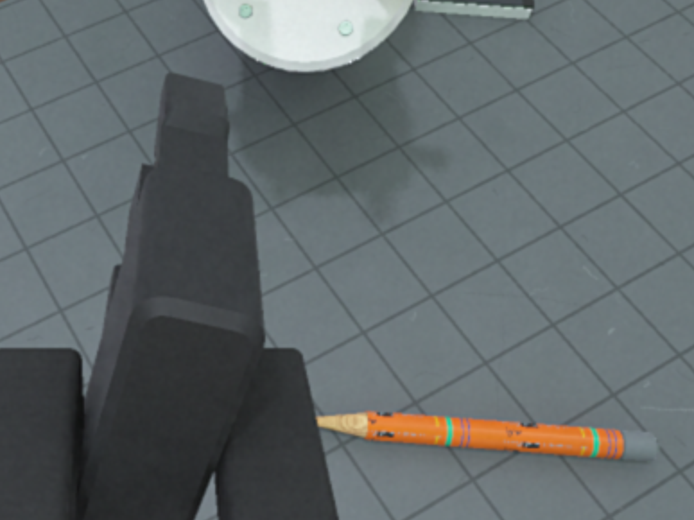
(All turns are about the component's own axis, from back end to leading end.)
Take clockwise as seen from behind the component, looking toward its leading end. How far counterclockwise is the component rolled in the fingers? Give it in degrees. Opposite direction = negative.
-13.5
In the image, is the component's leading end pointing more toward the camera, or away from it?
away
